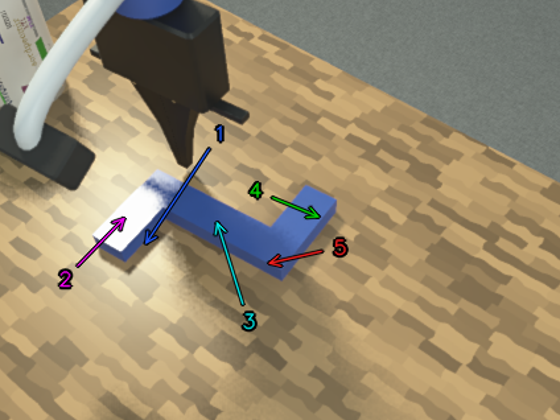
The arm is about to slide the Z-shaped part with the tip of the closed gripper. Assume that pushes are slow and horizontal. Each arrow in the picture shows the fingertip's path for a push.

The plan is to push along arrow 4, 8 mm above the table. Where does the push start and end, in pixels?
From (272, 197) to (318, 216)

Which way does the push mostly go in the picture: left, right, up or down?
right

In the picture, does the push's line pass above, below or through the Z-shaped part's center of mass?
Above it

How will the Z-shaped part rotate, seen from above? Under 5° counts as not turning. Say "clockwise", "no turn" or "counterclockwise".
clockwise
